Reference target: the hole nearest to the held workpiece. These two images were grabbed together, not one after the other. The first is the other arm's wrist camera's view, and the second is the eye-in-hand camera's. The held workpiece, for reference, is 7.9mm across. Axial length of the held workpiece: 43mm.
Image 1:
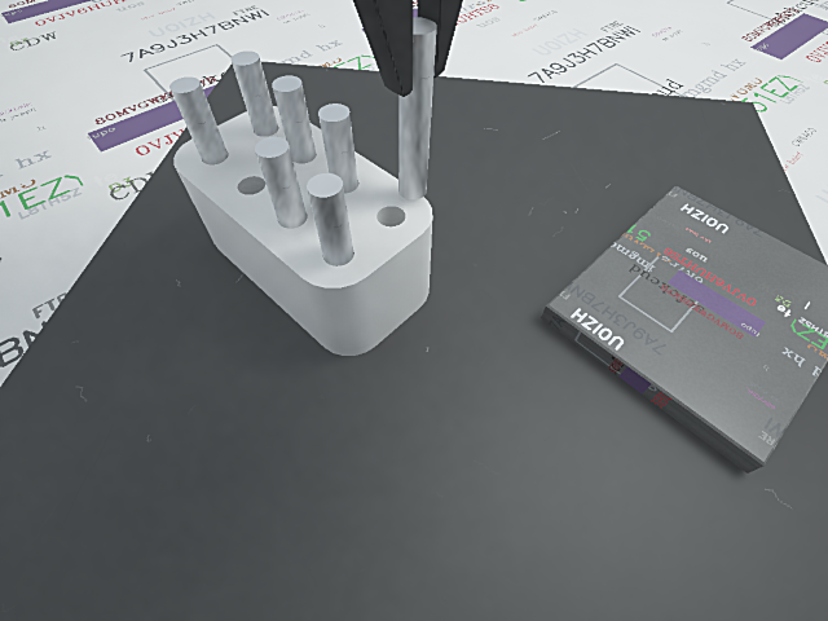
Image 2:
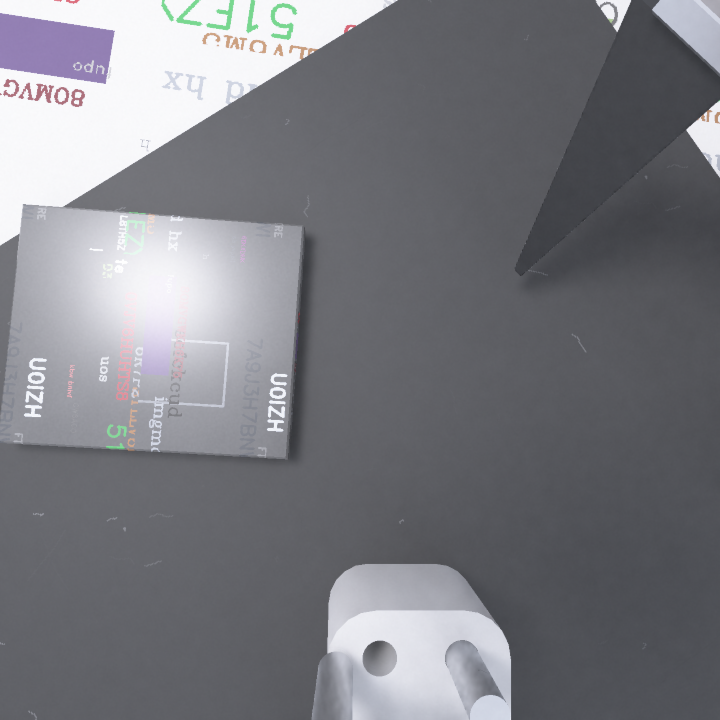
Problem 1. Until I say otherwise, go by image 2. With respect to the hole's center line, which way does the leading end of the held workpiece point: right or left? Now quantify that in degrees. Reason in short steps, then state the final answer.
Leading end at (335, 669)
10 mm back along its center line: (333, 693)
If it were straight, that would be at (335, 693)
The difference has a component of 1.7 px left
At about 4.8 px/mm, that's 1.7 / 4.8 = 0.4 mm
Its rear end leans asin(0.4 / 10) = 2° that way, so its leading end points right
Final answer: Right, 2°
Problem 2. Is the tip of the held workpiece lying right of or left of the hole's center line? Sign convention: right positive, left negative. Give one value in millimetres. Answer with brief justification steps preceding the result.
Leading end at (335, 669), hole at (379, 658)
Gap along the axis ≈ 1.7 mm
Pushed straight in, it lands at (335, 665)
Its miss has a component of 44.8 px left
Scale that way ≈ 4.33 px/mm
Offset = 44.8 / 4.33 = 10.3 mm
Final answer: -10.3
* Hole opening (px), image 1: (391, 216)
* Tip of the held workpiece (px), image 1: (412, 190)
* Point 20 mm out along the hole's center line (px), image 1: (388, 155)
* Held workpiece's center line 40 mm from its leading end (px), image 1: (417, 42)
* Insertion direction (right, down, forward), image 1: [0.00, 0.57, 0.82]
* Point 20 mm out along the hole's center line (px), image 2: (388, 708)
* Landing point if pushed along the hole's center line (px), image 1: (412, 195)
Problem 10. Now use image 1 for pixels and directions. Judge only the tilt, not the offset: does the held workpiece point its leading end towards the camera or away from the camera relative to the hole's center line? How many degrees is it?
Towards, 1°
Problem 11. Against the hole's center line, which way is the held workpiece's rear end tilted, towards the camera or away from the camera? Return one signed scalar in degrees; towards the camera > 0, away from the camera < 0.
-1
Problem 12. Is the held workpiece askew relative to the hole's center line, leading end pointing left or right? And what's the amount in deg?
Left, 2°
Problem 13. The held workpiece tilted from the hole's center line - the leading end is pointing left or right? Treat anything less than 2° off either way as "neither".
neither
